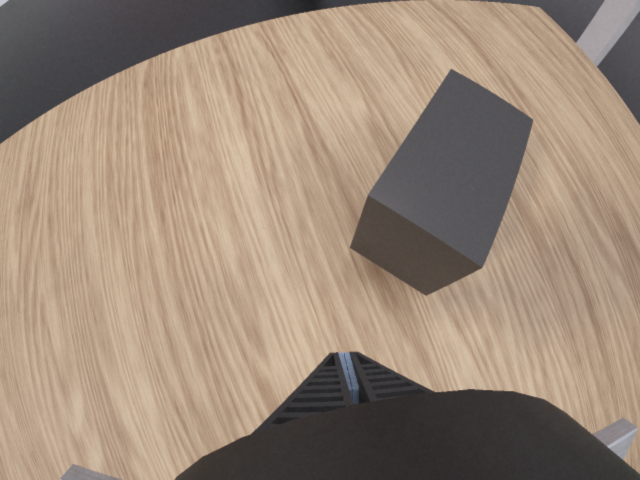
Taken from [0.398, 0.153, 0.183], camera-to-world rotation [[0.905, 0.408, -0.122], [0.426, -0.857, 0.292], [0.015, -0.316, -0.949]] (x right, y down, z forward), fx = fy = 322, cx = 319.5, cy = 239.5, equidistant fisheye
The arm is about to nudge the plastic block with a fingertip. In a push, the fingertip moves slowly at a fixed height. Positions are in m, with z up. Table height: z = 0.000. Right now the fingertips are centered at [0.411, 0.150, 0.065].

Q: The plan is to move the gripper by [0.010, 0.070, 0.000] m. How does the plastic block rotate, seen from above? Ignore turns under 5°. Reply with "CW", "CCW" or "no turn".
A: no turn

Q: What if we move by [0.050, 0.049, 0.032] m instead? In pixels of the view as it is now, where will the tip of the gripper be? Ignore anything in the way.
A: [548, 282]
